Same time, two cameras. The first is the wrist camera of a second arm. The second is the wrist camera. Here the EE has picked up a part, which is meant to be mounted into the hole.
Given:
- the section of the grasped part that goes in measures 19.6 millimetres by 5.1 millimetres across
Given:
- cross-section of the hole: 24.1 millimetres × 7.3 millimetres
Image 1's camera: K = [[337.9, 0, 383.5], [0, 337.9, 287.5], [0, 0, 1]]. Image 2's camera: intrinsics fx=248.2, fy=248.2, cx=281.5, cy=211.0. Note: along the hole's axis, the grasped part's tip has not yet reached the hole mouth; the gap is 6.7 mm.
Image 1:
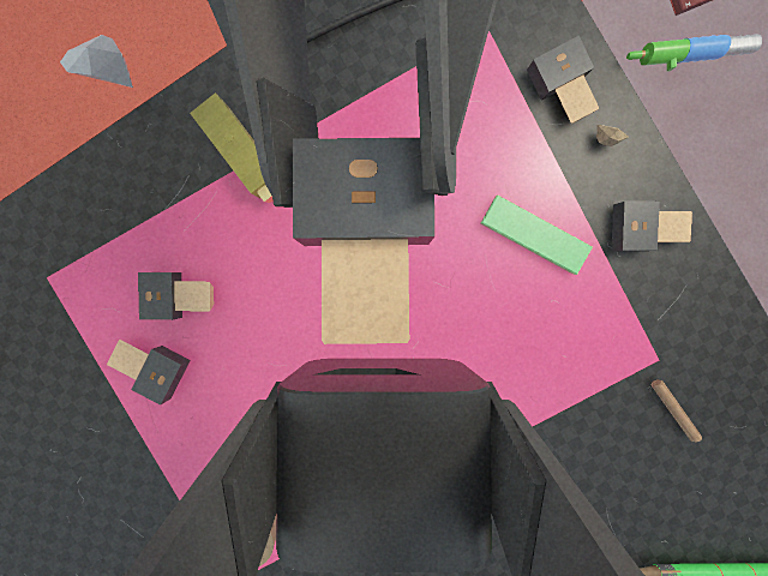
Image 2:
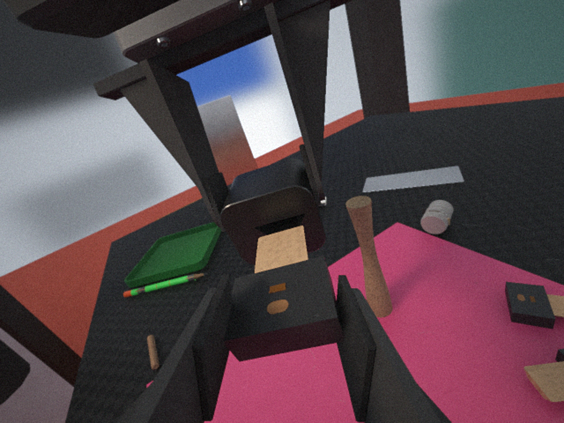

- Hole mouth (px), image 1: (367, 371)
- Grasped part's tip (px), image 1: (366, 342)
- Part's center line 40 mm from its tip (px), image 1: (364, 171)
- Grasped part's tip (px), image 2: (282, 235)
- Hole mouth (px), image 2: (281, 227)
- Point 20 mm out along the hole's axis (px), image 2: (281, 258)
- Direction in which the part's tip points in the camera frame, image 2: [-0.01, -0.53, 0.85]
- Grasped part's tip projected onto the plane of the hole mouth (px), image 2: (282, 226)
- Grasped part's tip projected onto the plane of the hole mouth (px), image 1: (366, 371)
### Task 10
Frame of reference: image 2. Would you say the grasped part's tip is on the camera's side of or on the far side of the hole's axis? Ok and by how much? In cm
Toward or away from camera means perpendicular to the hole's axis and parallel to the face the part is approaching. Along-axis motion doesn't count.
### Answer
Camera's side, 0.02 cm
